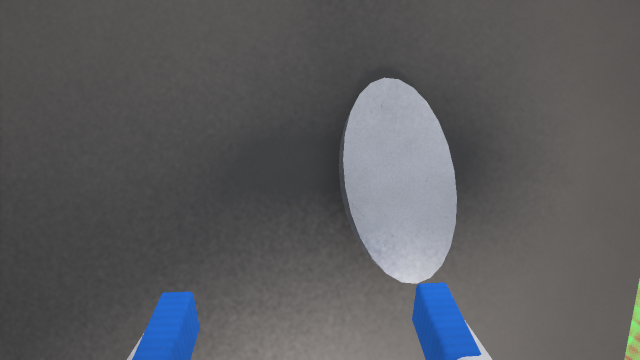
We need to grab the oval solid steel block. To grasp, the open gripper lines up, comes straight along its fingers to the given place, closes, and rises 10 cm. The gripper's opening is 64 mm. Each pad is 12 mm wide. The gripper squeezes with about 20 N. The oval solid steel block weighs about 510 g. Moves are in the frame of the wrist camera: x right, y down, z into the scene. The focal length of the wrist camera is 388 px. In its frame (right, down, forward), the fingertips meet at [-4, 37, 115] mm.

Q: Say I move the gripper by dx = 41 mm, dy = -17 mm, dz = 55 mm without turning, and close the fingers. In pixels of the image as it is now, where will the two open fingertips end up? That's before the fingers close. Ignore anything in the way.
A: [330, 229] and [475, 225]

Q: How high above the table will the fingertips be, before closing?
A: 12 mm

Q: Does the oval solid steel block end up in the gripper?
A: Yes.

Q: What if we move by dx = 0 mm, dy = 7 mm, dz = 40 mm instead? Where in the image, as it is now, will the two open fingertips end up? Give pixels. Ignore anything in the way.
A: [229, 293] and [389, 287]
